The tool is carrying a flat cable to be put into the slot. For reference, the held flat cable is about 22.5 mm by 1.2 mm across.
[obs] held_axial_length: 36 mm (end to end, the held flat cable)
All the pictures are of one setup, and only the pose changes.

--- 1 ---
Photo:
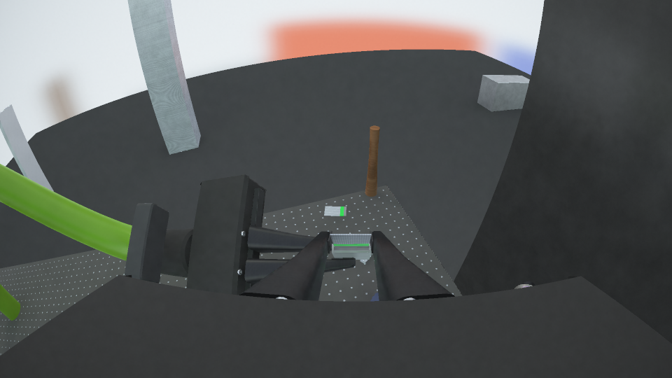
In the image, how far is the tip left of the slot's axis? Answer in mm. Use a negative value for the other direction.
0.0
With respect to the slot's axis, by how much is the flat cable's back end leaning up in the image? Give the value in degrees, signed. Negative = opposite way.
0
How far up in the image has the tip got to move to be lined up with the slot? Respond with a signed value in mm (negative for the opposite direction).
0.0
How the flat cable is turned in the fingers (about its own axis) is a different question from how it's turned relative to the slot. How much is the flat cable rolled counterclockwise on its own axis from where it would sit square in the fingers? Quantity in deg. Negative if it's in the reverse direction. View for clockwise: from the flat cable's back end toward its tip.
0
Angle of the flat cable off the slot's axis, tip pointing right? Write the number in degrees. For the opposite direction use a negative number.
0
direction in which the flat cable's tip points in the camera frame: [0.05, 0.39, 0.92]

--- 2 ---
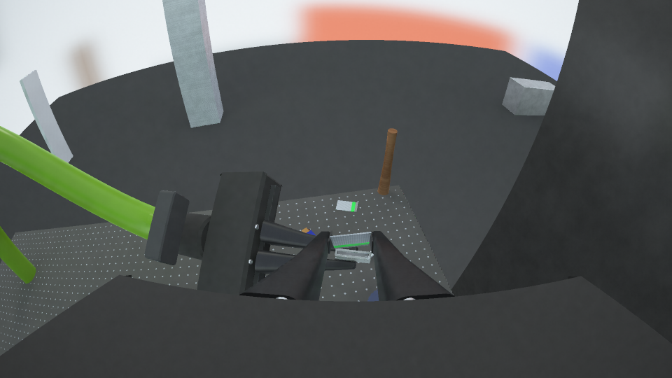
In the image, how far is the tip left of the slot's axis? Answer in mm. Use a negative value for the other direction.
0.2
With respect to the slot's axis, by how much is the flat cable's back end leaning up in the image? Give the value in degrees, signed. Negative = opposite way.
3
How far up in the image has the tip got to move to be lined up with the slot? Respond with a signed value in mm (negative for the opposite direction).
-2.1
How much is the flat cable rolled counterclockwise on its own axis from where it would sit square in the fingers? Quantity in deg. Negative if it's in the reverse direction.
6
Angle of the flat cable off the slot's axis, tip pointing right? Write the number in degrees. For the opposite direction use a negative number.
-1
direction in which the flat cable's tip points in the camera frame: [0.05, 0.39, 0.92]

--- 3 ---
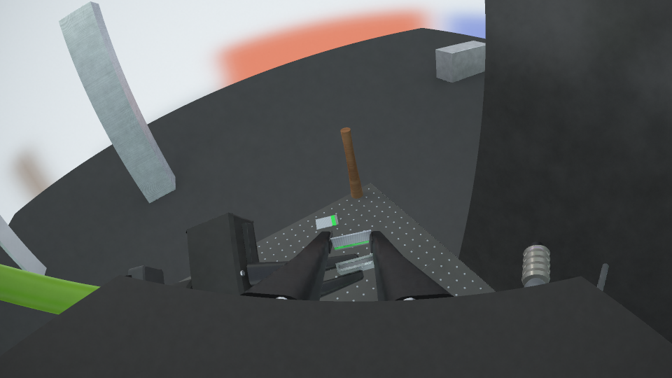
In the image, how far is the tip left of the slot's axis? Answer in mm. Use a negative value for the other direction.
3.0
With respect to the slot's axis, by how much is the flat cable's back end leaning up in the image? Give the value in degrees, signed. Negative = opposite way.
0
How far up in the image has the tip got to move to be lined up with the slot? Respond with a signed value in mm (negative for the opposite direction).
-10.9
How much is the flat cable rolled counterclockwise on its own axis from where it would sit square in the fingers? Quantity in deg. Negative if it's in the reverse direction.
12
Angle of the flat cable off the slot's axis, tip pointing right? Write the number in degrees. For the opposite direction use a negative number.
-2
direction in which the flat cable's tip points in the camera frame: [0.05, 0.39, 0.92]

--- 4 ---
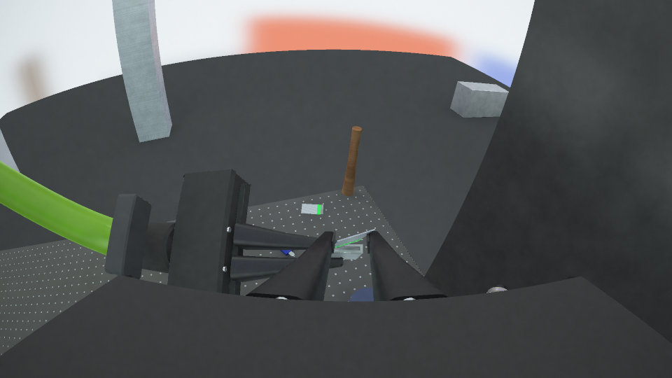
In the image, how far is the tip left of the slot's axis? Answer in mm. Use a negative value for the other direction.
1.9
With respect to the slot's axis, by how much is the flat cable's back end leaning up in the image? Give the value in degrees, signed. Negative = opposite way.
-1
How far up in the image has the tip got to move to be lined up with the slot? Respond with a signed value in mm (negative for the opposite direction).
0.0
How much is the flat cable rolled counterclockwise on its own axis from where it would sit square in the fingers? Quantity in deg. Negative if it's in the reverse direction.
20
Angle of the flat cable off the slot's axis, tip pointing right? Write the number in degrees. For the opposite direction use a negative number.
-8
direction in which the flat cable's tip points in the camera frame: [-0.22, 0.36, 0.91]

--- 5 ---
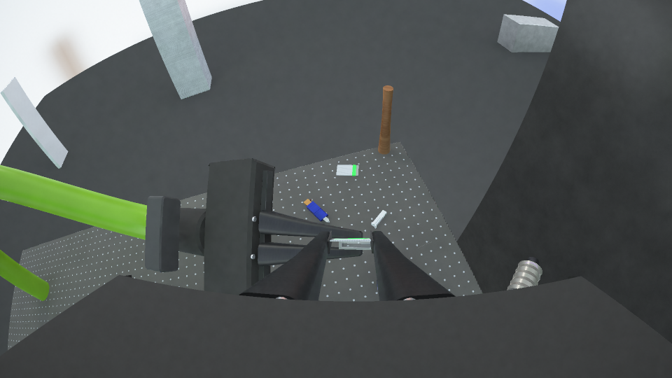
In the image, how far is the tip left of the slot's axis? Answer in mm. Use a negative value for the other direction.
3.2
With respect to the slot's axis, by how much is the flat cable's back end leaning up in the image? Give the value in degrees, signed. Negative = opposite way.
1
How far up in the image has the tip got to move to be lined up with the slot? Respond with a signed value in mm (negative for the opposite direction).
-5.0
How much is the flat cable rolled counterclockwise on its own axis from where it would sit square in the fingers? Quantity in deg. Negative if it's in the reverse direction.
0
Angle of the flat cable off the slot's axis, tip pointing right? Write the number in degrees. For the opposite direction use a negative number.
-2
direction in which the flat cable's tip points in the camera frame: [0.08, 0.17, 0.98]

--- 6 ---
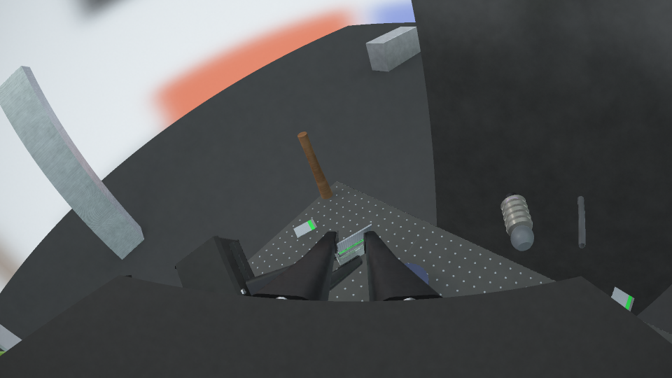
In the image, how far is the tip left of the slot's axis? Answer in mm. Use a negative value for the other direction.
-0.1
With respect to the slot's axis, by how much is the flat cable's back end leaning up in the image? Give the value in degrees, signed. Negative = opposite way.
0
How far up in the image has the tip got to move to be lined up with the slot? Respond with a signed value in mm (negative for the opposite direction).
0.2
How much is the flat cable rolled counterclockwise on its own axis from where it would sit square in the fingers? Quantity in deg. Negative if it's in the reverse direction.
31
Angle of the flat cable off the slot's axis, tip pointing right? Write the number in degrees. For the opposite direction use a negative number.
0
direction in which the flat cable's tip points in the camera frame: [0.05, 0.39, 0.92]

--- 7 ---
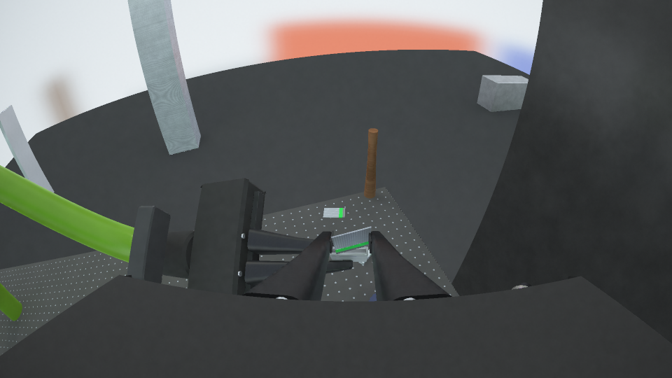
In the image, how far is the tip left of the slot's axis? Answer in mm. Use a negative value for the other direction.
-3.0
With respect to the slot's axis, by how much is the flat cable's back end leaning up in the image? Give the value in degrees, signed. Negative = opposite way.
5
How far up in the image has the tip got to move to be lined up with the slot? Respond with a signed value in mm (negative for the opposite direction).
0.9
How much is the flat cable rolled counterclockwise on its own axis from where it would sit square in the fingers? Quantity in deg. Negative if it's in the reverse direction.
15
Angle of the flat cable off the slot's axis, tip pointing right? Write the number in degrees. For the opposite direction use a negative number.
1
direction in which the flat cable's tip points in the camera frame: [0.07, 0.47, 0.88]

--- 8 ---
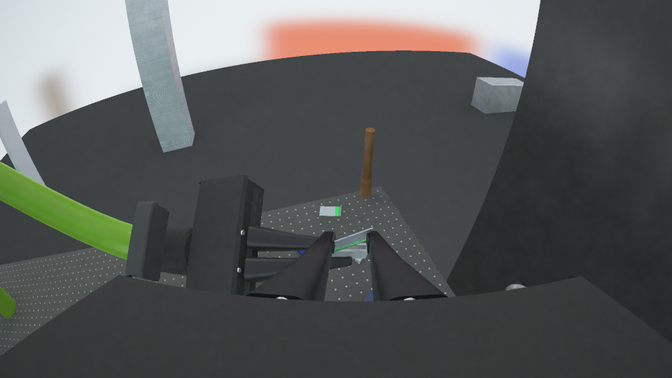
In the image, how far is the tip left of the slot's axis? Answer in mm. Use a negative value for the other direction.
0.2
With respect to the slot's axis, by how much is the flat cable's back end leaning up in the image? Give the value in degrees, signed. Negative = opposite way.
0
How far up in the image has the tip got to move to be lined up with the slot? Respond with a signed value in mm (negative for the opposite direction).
2.0
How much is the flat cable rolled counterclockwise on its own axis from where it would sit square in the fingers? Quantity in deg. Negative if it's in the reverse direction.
21
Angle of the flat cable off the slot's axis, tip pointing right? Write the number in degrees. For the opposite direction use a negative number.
-4
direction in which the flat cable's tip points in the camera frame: [-0.04, 0.39, 0.92]
